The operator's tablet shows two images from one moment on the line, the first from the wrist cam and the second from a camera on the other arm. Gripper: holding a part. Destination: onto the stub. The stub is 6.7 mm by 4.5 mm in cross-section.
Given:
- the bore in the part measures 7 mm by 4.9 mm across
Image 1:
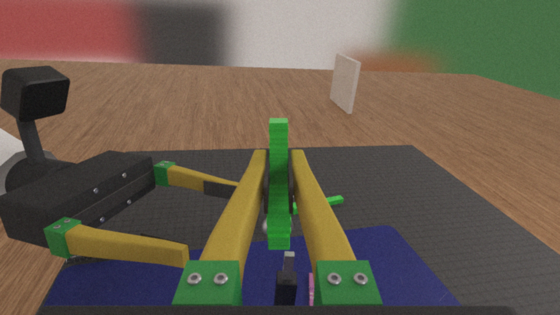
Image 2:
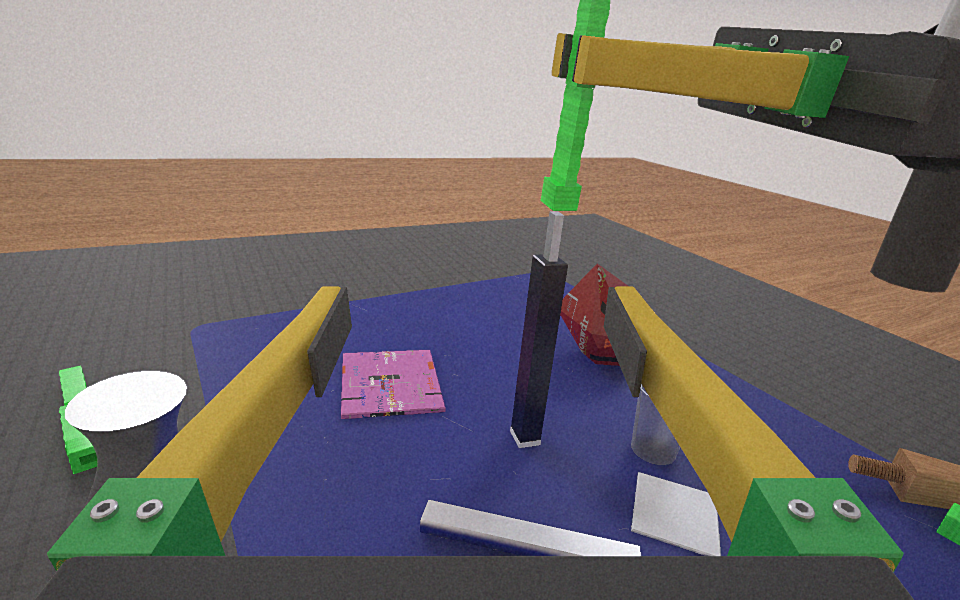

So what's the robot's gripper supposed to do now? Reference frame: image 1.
Swing the part's top 4.0 degrees right, pivoting on its leading end. Shift the part 0.0080 m right and 0.0029 m towards the camera. Then guide it straight on.
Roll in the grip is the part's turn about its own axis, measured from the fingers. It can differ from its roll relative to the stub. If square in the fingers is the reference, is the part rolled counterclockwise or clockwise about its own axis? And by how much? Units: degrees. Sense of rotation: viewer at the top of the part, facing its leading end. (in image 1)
0.0 degrees
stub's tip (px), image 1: x=289, y=253
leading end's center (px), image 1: x=278, y=243
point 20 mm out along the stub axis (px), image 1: x=292, y=231
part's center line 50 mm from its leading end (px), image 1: x=278, y=181
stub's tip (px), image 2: x=556, y=213
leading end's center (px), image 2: x=558, y=205
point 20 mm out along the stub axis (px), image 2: x=562, y=170
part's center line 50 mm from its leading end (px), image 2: x=579, y=86
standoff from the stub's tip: 0.0056 m
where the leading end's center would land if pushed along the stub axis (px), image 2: x=556, y=217
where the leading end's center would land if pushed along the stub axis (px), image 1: x=278, y=249
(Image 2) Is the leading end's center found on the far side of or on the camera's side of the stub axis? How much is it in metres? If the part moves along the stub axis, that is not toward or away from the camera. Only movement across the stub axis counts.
camera's side, 0.0085 m
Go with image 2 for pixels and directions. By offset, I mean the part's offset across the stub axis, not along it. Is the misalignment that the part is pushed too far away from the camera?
No
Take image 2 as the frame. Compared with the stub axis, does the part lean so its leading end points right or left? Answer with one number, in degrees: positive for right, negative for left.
-2.0
